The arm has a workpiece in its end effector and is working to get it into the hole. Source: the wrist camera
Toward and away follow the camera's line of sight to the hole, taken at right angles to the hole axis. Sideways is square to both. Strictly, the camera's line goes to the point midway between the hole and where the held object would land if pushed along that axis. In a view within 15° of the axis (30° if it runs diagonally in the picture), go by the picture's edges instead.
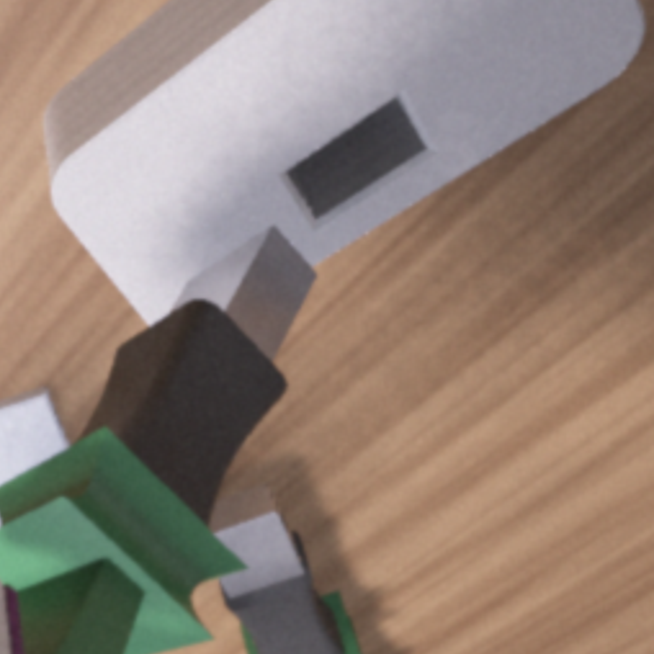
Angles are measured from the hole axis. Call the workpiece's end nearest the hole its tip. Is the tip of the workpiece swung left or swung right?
It's swung right.

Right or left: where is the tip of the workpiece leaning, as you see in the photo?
right

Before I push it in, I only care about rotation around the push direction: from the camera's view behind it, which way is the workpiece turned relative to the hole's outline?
Counterclockwise

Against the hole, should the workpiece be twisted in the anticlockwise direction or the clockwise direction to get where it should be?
clockwise

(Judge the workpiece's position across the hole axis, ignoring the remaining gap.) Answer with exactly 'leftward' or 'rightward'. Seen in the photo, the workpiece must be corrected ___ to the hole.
rightward

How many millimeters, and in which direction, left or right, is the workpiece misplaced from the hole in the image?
17.4 mm, left
